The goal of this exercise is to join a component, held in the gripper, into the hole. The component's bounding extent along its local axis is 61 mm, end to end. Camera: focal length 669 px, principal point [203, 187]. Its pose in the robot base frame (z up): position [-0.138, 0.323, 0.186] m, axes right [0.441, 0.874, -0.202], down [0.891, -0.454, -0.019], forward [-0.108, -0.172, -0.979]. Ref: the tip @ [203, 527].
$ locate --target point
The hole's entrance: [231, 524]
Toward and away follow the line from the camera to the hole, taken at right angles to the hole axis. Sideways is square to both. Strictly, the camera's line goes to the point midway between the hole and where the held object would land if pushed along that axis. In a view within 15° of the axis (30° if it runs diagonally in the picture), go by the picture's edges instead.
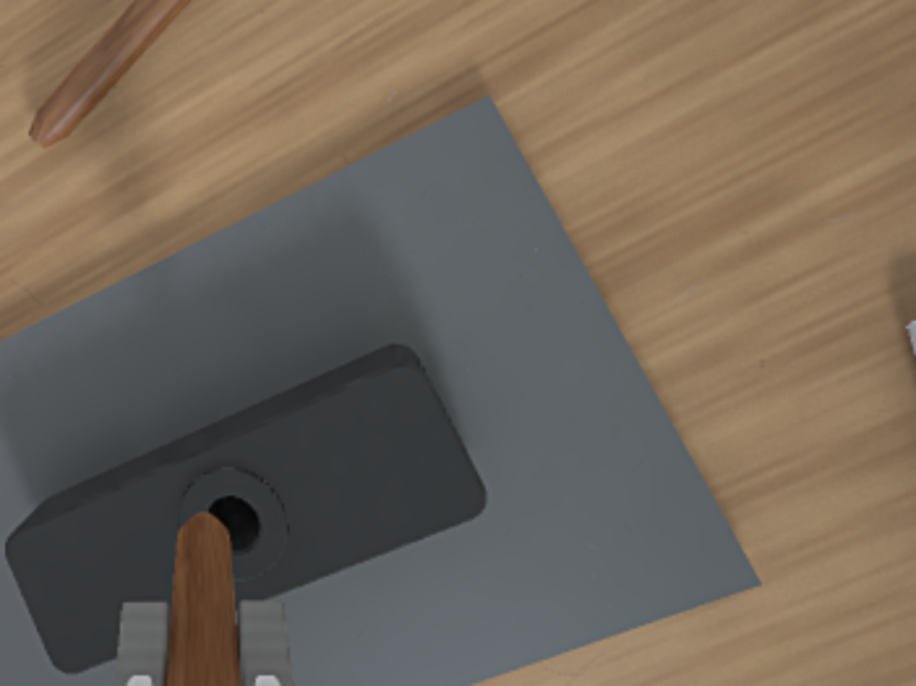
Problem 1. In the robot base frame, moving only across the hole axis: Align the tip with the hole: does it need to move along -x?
no
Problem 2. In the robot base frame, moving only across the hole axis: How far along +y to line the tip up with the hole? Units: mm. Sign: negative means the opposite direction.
+3.1
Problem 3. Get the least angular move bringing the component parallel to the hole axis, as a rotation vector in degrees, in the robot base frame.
[10, -6, 0]
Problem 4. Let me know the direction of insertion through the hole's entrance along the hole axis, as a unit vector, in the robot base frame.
[0.00, 0.00, -1.00]
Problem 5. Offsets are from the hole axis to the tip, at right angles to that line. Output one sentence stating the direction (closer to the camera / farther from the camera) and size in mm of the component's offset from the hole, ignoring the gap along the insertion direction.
The component is 1.2 mm closer to the camera.
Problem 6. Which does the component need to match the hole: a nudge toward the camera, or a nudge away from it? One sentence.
It needs a nudge away from the camera.
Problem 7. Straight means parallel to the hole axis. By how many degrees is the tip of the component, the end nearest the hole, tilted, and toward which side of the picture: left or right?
11° to the left
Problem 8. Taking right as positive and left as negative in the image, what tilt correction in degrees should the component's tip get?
11°
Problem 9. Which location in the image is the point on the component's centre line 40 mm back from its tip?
[203, 646]
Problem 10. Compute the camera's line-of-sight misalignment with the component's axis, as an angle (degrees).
26°
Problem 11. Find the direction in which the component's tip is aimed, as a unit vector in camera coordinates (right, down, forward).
[0.00, 0.01, 1.00]
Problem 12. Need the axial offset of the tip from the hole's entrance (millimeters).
8.7 mm
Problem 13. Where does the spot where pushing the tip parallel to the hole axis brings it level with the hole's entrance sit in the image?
[210, 509]
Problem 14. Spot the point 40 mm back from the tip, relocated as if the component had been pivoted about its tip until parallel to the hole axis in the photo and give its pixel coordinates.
[155, 640]
